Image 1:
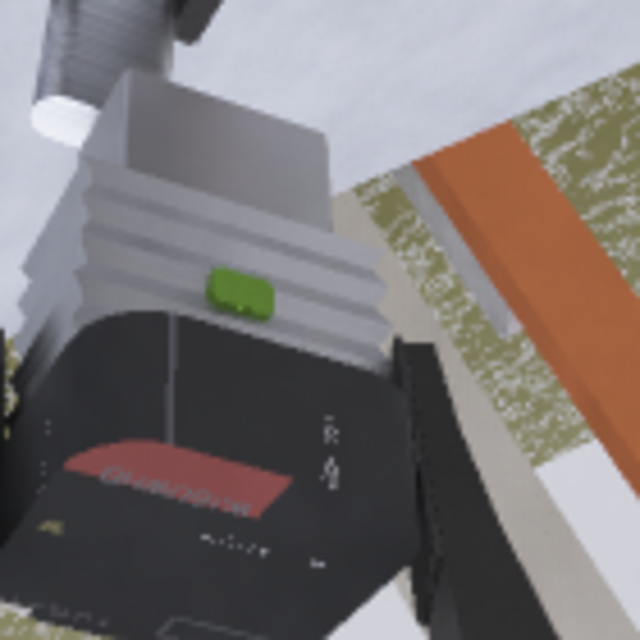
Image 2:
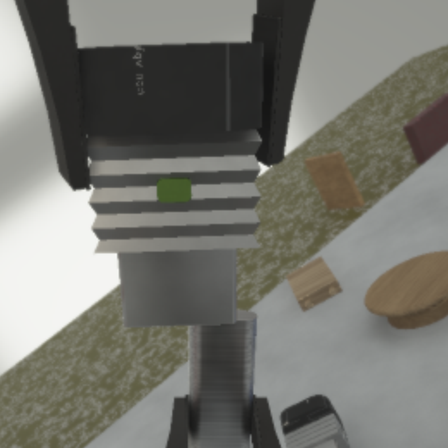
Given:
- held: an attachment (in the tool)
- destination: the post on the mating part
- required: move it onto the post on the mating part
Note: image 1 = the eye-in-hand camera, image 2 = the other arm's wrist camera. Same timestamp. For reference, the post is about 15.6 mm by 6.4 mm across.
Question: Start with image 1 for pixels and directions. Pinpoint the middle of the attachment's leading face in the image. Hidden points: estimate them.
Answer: [201, 143]

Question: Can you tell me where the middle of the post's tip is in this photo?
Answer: [98, 132]

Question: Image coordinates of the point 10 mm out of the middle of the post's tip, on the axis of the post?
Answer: [90, 199]

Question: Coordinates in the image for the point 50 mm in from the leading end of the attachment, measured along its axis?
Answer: [196, 557]

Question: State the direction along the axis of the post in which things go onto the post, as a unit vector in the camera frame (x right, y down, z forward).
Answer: [0.09, -0.74, 0.67]

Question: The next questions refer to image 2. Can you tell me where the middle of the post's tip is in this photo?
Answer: [223, 315]

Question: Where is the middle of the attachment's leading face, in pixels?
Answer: [179, 313]

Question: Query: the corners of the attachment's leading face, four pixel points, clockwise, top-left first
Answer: [128, 304], [231, 300], [237, 324], [123, 328]

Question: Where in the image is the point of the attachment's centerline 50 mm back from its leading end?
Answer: [168, 53]

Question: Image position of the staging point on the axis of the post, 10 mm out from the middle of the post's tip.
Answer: [224, 272]

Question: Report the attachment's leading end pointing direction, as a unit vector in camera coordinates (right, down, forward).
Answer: [0.03, 0.90, 0.43]

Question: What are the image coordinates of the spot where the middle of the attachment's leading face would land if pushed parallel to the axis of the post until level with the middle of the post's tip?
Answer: [180, 324]

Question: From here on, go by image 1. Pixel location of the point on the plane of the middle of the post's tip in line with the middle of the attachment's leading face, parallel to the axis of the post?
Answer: [202, 127]

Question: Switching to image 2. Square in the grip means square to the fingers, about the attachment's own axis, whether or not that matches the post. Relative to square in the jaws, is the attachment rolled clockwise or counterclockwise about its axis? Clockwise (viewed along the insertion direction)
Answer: clockwise

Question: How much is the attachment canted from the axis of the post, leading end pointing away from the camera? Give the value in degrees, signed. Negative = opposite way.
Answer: 1

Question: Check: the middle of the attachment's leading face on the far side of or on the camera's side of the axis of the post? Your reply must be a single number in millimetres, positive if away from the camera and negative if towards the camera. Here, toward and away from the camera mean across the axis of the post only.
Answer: -6

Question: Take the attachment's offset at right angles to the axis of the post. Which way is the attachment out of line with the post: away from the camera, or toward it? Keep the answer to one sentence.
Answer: It is out of line toward the camera.

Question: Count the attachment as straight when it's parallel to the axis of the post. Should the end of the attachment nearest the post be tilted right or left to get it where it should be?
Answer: left

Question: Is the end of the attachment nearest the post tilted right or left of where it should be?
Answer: right
